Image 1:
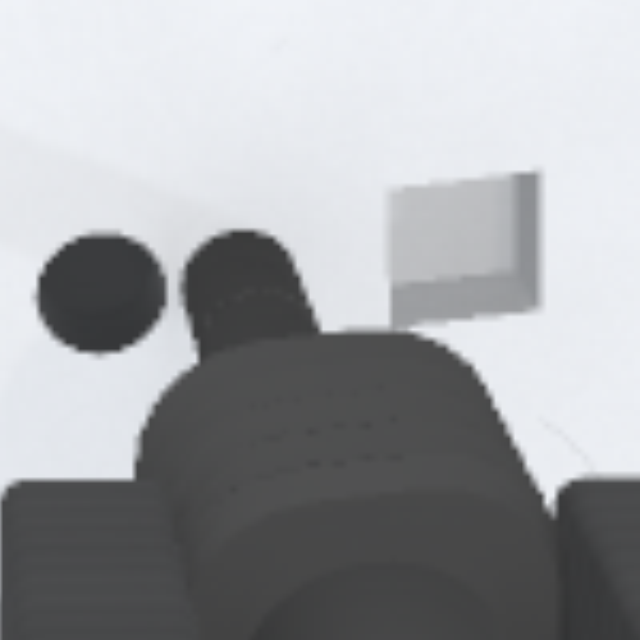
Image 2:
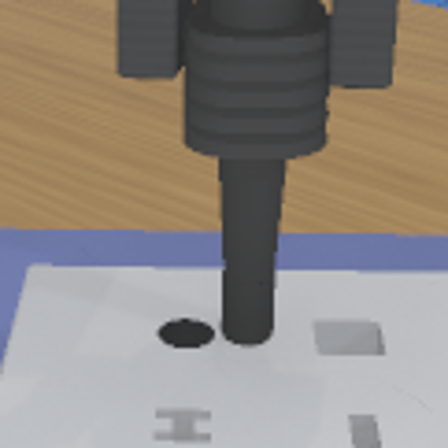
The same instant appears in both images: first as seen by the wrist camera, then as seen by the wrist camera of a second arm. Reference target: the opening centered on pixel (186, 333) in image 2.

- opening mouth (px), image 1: [101, 294]
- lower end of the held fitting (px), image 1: [238, 282]
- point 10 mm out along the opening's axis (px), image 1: [116, 363]
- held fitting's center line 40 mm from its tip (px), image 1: [353, 620]
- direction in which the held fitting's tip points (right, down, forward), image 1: [-0.01, -0.48, 0.88]
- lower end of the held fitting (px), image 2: [246, 333]
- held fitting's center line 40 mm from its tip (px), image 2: [256, 54]
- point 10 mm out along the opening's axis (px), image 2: [187, 269]
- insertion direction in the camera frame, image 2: [0.04, 0.89, 0.46]
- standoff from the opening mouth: 0 mm
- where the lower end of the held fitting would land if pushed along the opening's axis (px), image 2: [246, 335]
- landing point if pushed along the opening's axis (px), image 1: [237, 279]
